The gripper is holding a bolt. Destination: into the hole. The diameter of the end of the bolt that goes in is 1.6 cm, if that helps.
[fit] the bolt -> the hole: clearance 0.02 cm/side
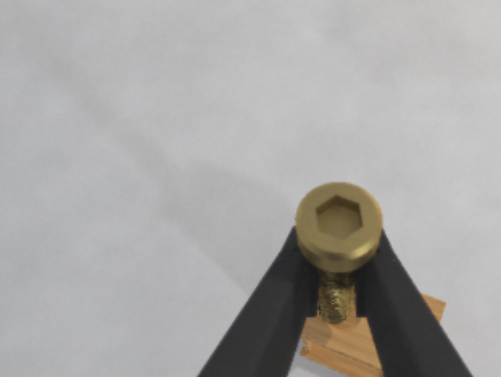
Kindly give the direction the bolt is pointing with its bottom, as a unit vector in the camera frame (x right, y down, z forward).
[-0.01, 0.40, 0.92]
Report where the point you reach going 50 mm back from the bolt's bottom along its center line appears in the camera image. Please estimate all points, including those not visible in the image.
(336, 274)
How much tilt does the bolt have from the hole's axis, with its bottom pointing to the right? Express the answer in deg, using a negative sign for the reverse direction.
0
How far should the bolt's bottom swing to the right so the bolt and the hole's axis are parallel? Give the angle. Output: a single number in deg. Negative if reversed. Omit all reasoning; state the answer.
0
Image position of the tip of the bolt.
(334, 309)
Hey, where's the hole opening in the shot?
(341, 311)
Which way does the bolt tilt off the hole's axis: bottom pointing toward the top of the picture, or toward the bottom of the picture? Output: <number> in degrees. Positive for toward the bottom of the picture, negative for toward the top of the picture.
0
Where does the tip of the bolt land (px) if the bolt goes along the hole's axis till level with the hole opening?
(334, 312)
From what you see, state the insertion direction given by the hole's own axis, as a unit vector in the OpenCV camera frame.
[-0.01, 0.40, 0.92]
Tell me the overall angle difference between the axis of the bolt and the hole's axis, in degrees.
1°
